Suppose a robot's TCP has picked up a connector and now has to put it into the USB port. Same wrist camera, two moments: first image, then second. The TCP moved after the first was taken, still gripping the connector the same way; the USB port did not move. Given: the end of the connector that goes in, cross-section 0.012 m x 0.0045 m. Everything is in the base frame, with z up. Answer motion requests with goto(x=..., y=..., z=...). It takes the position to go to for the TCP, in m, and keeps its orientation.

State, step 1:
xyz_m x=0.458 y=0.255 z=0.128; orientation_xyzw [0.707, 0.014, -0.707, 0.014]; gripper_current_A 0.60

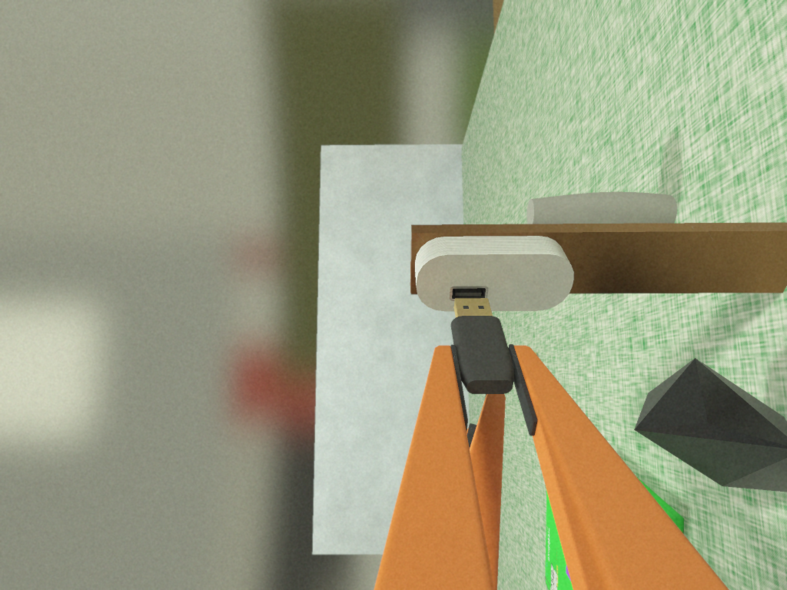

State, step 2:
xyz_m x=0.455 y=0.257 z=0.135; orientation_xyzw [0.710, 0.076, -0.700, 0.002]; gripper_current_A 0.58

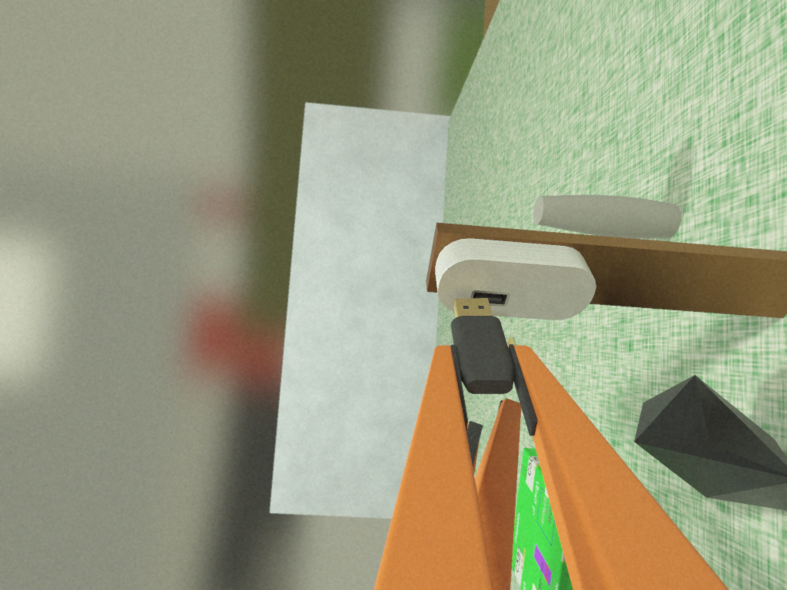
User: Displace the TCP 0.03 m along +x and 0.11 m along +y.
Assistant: goto(x=0.485, y=0.367, z=0.135)
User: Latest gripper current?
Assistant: 0.58 A
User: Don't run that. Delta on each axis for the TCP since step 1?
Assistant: x=-0.003 y=0.002 z=0.007
